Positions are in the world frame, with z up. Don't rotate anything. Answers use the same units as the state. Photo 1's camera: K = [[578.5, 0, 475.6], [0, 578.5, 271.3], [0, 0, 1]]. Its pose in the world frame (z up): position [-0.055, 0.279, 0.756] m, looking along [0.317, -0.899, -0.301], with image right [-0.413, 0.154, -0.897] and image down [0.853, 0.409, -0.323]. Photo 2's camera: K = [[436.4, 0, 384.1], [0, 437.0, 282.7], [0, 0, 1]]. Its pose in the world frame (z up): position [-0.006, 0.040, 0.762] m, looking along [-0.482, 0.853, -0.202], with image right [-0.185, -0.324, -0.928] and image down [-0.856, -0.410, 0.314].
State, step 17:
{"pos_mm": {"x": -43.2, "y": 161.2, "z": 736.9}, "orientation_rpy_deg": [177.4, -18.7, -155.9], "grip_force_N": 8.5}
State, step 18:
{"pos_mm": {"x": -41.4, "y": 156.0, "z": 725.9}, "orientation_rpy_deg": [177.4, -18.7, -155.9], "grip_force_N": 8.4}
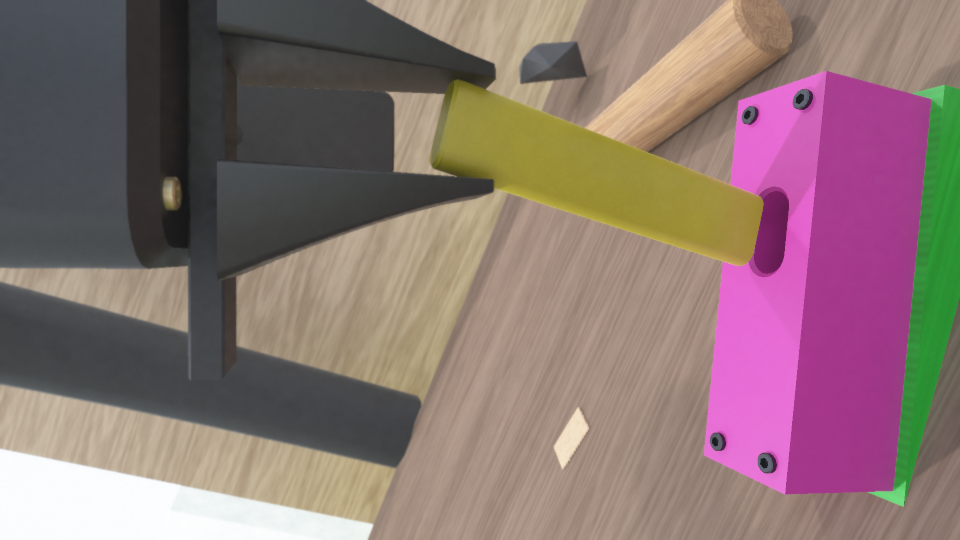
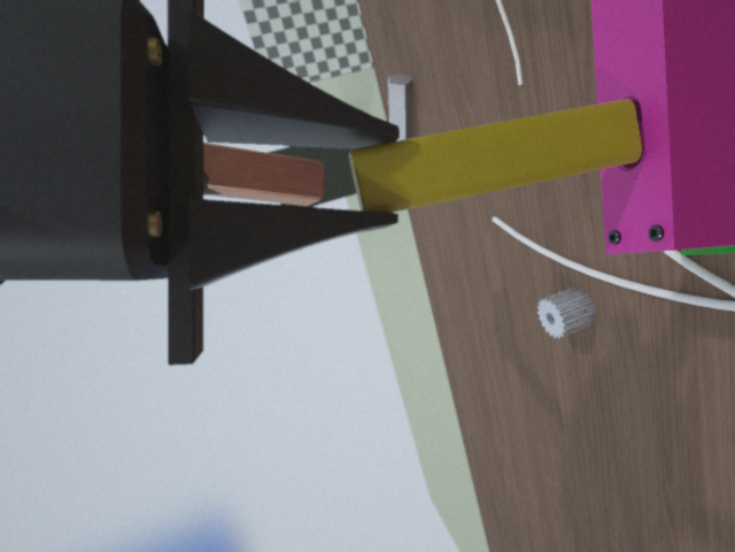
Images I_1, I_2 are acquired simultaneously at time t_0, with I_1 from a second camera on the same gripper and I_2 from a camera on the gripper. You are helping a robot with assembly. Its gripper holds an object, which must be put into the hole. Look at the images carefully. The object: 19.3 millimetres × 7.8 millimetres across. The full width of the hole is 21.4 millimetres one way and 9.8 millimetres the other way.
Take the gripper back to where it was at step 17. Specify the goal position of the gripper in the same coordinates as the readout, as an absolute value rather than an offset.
{"x": -43.2, "y": 161.2, "z": 736.9}
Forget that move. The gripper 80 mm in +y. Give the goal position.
{"x": -41.4, "y": 236.0, "z": 725.9}
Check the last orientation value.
[177.4, -18.7, -155.9]
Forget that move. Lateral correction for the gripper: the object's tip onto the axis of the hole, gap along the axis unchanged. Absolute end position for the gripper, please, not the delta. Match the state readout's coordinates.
{"x": -43.0, "y": 159.8, "z": 725.9}
